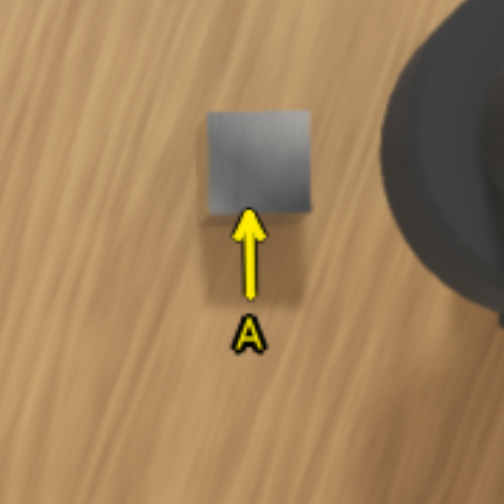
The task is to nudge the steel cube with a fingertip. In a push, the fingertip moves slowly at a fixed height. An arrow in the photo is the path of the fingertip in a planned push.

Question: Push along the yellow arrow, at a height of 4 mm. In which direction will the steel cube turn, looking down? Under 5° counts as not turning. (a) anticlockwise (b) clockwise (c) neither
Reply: c
